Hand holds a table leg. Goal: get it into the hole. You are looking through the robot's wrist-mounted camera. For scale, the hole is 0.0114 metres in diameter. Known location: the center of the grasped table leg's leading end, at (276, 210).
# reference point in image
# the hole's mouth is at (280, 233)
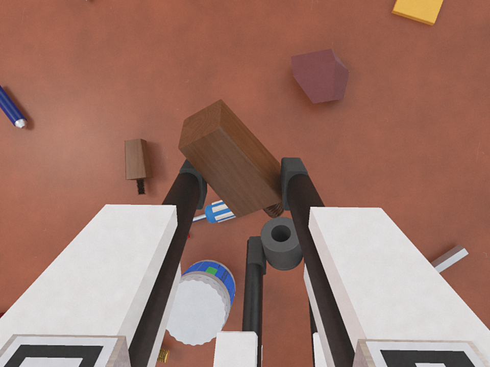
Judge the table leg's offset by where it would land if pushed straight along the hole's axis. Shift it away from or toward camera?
Away

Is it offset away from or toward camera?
Toward

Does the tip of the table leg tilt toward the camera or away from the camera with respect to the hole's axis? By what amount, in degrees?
toward, 3 degrees

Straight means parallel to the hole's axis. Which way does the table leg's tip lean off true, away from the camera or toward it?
Toward

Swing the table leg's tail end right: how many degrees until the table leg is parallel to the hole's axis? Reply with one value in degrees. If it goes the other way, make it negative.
+22

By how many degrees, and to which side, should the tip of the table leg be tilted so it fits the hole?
22° to the left

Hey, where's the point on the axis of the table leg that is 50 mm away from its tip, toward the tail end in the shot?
(220, 146)

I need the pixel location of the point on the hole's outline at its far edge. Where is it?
(279, 225)

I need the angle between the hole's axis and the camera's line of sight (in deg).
32 degrees

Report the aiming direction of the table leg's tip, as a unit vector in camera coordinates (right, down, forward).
[0.53, 0.58, 0.61]

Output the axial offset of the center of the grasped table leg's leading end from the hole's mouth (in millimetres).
25.1 mm

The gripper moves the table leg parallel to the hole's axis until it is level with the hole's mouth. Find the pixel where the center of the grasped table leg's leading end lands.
(281, 236)
